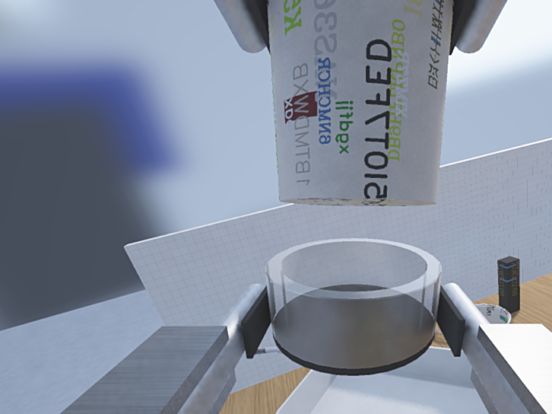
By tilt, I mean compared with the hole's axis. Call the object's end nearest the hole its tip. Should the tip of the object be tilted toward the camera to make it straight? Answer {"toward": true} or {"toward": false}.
{"toward": false}
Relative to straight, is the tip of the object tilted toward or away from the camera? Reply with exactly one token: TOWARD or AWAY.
TOWARD
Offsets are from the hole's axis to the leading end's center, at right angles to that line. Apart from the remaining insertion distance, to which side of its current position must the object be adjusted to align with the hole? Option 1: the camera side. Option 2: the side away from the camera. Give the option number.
2
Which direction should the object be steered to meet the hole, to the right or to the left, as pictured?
It should be steered to the left.
